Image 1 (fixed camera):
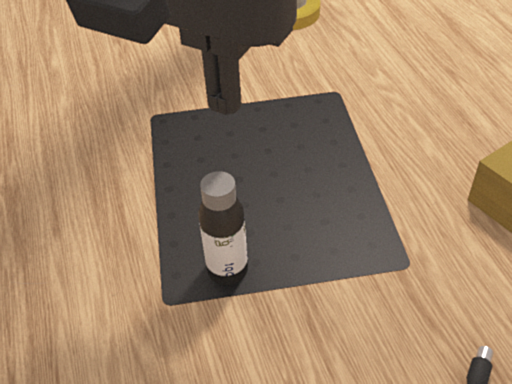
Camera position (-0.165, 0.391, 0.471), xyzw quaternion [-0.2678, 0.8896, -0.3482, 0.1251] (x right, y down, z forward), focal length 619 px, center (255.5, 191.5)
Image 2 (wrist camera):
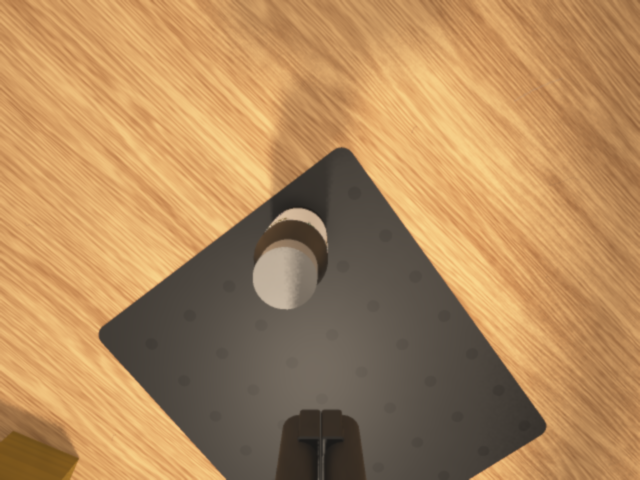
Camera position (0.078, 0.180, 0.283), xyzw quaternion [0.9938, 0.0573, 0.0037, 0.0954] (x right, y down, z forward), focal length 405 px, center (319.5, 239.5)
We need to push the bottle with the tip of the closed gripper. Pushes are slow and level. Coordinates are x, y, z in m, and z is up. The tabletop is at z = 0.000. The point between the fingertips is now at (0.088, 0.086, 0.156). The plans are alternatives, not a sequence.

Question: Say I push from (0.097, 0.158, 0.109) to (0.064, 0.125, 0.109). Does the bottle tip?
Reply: Yes.

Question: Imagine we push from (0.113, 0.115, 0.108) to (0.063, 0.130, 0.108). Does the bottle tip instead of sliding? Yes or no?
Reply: Yes

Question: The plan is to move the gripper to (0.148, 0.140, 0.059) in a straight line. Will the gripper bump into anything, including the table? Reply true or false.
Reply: false

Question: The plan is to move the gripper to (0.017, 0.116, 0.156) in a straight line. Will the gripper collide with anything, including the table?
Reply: No.
